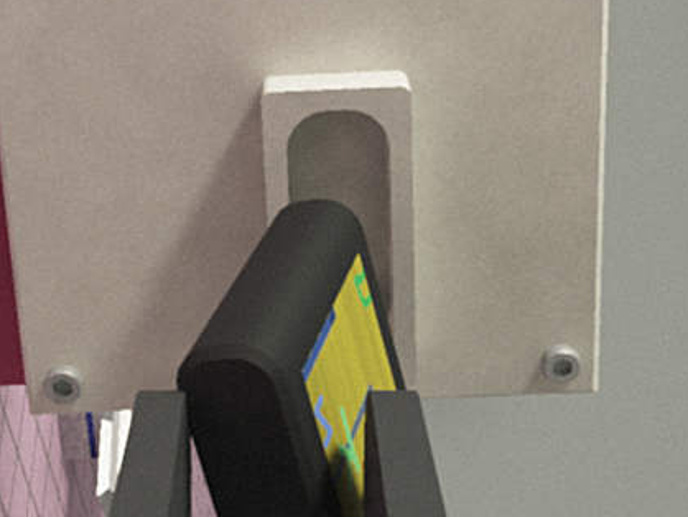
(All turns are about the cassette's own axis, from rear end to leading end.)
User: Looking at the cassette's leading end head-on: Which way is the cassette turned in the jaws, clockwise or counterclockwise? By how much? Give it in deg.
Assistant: Clockwise, 16°
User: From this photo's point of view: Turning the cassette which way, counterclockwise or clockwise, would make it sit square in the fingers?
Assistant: Clockwise
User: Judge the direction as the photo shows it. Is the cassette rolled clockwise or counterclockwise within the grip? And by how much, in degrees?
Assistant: Counterclockwise, 16°
